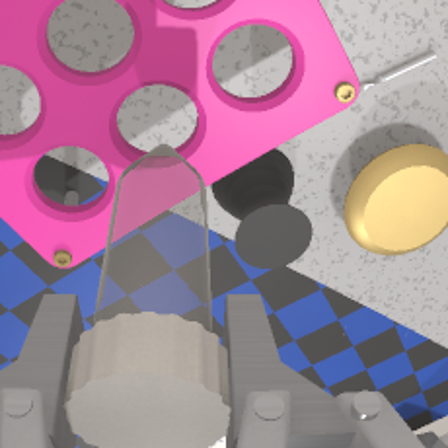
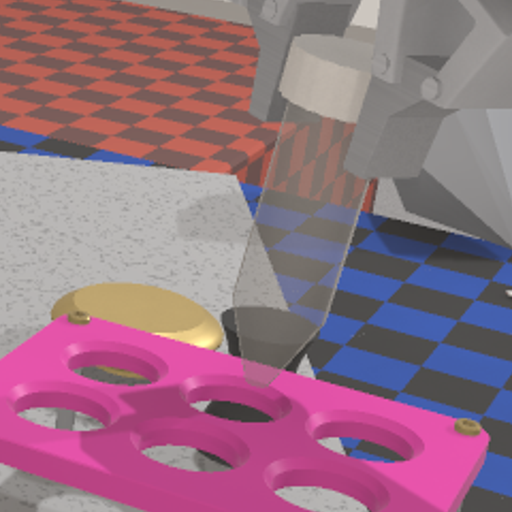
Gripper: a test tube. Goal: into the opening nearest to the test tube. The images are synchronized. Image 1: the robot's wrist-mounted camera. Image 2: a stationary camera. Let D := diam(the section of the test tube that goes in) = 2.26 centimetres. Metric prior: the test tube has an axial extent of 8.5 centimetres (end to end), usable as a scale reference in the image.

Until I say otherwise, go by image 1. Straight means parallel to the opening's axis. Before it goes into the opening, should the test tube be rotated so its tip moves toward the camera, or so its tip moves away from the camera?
It should be rotated so its tip moves away from the camera.
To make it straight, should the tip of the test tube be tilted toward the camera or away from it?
The tip should be tilted 3.2° away from the camera.
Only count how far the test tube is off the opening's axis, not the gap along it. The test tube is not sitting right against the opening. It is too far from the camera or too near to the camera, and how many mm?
Too far from the camera, by 7.3 mm.
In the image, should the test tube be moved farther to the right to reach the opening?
No
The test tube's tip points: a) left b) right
b
